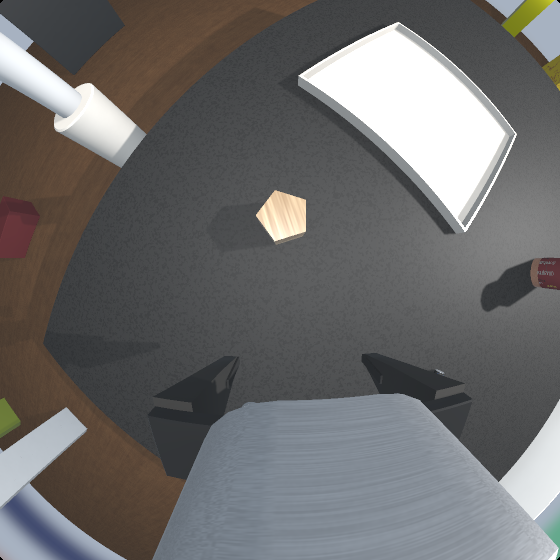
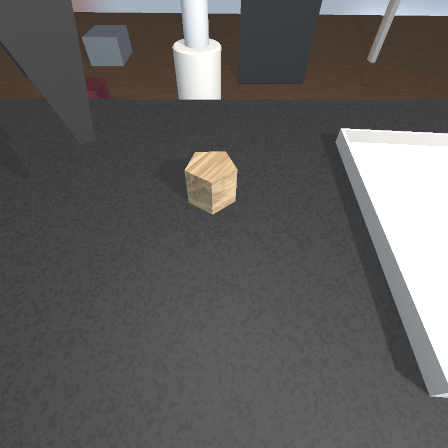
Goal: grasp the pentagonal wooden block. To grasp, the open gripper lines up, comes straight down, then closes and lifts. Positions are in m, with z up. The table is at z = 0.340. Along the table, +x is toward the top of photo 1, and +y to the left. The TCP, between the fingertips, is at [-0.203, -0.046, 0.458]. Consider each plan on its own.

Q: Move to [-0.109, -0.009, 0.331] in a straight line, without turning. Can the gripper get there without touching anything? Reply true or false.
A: false

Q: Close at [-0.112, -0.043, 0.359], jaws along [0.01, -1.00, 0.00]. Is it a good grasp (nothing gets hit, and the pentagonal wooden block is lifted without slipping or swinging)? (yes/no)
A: yes

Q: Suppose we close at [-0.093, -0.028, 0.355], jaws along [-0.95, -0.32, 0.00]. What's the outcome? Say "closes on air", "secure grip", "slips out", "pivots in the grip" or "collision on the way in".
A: collision on the way in

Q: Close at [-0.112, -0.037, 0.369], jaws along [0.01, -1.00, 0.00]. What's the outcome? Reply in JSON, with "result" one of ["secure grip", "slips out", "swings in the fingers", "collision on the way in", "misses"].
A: {"result": "secure grip"}

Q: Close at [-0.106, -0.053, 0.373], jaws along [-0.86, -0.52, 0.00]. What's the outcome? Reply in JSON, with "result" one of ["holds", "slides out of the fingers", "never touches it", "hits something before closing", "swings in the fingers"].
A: {"result": "slides out of the fingers"}

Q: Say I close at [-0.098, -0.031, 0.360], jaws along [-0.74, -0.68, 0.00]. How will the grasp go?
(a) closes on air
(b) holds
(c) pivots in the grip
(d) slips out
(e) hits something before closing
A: e
